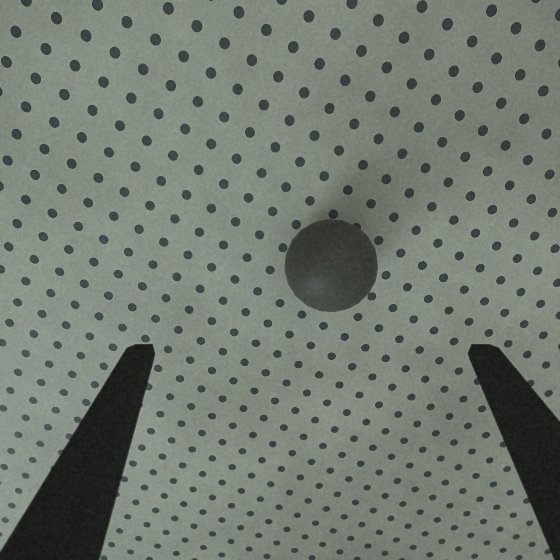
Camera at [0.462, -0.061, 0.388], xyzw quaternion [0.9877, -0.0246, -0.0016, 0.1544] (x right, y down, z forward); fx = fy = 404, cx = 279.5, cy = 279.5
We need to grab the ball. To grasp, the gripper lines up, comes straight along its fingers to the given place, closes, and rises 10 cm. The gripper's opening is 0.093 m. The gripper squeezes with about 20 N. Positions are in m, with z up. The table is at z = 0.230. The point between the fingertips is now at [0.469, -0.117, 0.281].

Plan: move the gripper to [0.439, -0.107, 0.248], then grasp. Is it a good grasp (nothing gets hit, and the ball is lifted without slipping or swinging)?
No.
